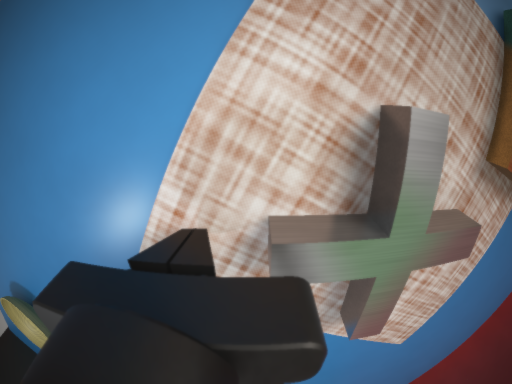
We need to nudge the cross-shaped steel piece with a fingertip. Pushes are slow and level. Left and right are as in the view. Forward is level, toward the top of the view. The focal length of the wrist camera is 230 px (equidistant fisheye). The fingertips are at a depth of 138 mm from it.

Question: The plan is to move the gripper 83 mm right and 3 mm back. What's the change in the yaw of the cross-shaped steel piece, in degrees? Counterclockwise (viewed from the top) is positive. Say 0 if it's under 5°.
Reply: 0

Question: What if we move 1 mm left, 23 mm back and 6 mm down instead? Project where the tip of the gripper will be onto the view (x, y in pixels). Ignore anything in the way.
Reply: (200, 259)

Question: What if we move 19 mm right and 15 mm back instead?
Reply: (227, 257)
